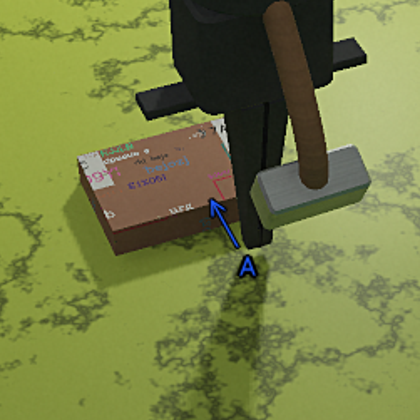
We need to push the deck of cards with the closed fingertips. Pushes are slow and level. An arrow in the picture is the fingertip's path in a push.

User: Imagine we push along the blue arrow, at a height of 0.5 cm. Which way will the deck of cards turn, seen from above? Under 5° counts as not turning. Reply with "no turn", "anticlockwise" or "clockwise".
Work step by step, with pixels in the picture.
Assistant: The push goes from (237, 246) to (211, 201).
In the picture, it goes mostly up.
The center of mass is at (175, 183). Projected to the push's height, it's at (176, 188).
The push's line passes right of the center of mass.
Pushing up, right of the center of mass, turns it counterclockwise.
Answer: anticlockwise
